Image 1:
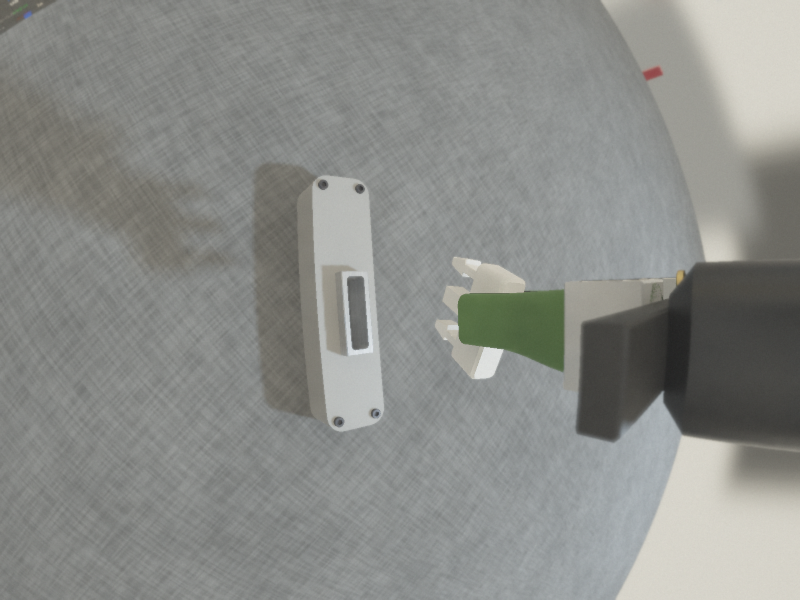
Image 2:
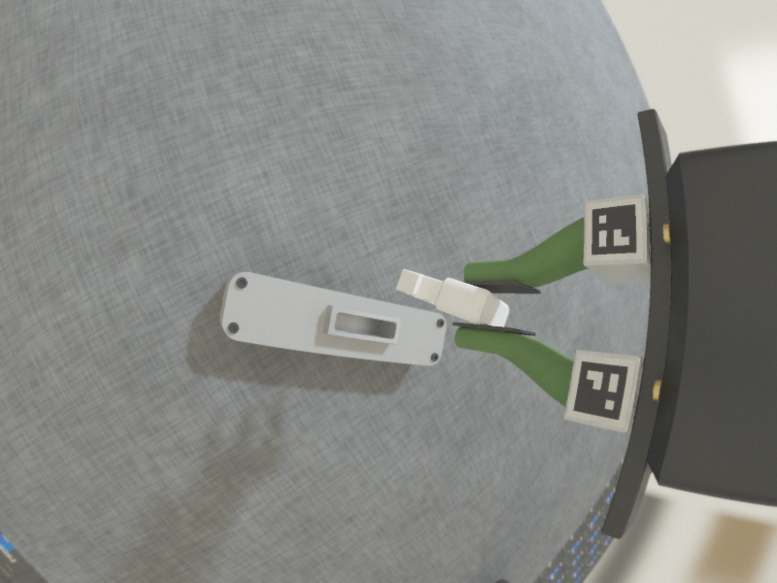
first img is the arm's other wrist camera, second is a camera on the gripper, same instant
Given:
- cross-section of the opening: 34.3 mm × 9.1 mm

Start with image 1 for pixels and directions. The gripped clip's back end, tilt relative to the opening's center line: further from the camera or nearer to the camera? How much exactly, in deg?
nearer, 14 degrees

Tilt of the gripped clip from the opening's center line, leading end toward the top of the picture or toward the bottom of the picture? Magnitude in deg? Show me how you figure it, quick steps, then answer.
Leading end at x=452, y=293
10 mm back along its center line: x=464, y=304
If it were straight, that would be at x=470, y=291
The difference has a component of 12.1 px toward the bottom of the picture
At about 2.71 px/mm, that's 12.1 / 2.71 = 4.5 mm
Its back end leans asin(4.5 / 10) = 27° that way, so its leading end points toward the top of the picture
Answer: up, 27 degrees

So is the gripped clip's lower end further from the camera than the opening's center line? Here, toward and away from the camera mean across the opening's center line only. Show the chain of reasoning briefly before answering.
Image 1: leading end at x=452, y=293, opening at x=357, y=312
Image 2: leading end at x=417, y=287, opening at x=367, y=326
Let g be the gap along the axis, d the offset away from image 1's camera, and s the offset downward in image 1
s ≈ -4.4 mm
In image 1 it looks 36.9 mm out along the axis: 0.46 g + 0.89 d + 0.02 s = 36.9
In image 2 it looks -18.3 mm across the axis (down is positive): -1.0 d - 0.05 s = -18.3
Solving: g = 44.6 mm, d = 18.5 mm
Answer: yes

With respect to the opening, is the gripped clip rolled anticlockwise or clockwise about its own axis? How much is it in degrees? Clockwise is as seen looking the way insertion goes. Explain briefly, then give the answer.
Across its leading end, its midline runs from x=442, y=327 to x=461, y=257
Matched to the opening, that would run from x=444, y=327 to x=459, y=257
So it's rolled about 4° clockwise
Answer: clockwise, 4 degrees
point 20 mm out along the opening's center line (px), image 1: x=380, y=311
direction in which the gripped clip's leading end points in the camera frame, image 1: [-0.36, -0.39, 0.85]
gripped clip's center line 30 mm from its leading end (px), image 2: x=489, y=312
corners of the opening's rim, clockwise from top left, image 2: x=337, y=311, x=397, y=322, x=394, y=339, x=333, y=330
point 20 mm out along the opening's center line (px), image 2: x=387, y=330
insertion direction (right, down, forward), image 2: [-0.51, 0.01, 0.86]
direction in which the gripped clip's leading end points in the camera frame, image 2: [-0.79, -0.28, 0.54]
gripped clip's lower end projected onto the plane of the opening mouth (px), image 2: x=365, y=287
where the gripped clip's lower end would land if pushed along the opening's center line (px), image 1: x=390, y=300

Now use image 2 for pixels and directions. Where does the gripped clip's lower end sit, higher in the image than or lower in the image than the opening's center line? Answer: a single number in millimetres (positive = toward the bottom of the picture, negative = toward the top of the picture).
-18.8
